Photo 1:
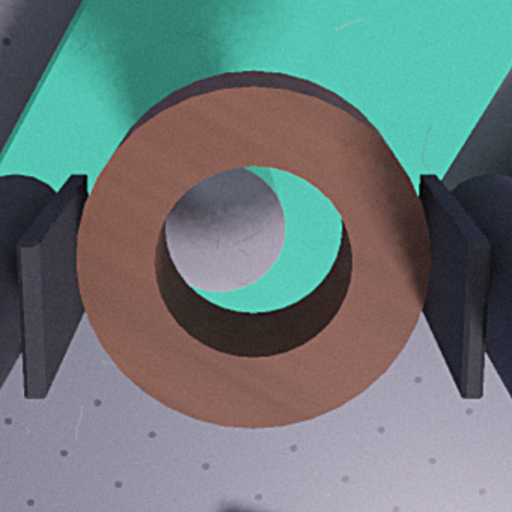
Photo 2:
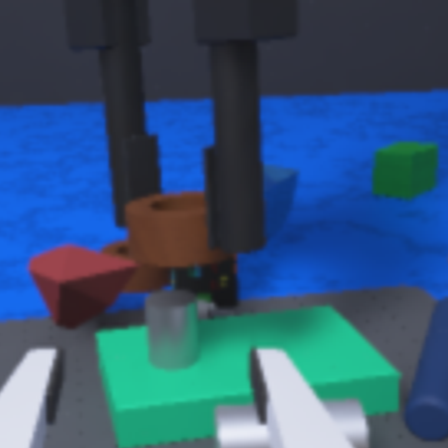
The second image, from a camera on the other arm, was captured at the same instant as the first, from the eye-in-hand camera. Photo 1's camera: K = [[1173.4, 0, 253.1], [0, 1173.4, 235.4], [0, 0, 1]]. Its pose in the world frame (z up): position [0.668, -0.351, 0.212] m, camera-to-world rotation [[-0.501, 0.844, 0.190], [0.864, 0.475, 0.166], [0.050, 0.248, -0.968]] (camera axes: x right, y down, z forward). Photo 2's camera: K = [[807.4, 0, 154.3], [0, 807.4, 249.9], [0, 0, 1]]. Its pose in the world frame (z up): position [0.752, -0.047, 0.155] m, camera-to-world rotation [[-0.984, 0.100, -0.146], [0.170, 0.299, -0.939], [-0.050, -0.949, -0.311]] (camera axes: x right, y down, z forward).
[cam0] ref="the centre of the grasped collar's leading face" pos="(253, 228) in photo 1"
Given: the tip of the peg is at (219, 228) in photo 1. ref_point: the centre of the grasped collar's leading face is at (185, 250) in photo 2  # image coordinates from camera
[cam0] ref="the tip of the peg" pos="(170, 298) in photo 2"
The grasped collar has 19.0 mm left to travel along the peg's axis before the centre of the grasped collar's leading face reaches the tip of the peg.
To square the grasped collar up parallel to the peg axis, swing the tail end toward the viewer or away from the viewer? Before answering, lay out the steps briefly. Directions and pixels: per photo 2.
If it were straight, the grasped collar would be seen about 72° from end-on
It's seen about 74° from end-on
Its tail end leans 74 - 72 = 2° away from the viewer, so its leading end points toward the viewer
Answer: Toward
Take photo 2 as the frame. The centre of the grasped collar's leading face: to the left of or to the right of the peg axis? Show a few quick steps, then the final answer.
Leading end at (185, 250), peg at (170, 298)
Gap along the axis ≈ 19.0 mm
Pushed straight on, it lands at (187, 297)
Its miss has a component of 16.5 px to the right
Scale that way ≈ 2.64 px/mm
Offset = 16.5 / 2.64 = 6.2 mm
Answer: Right
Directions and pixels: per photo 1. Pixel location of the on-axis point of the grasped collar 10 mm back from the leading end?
(253, 247)
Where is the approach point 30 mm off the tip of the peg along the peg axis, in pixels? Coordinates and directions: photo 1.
(225, 286)
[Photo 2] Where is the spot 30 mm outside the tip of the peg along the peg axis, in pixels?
(167, 222)
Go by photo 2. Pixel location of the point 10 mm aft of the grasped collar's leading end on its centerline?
(183, 224)
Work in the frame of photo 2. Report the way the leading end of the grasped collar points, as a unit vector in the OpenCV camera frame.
[0.08, 0.96, 0.27]
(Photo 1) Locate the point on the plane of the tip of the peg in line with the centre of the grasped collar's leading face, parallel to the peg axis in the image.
(247, 197)
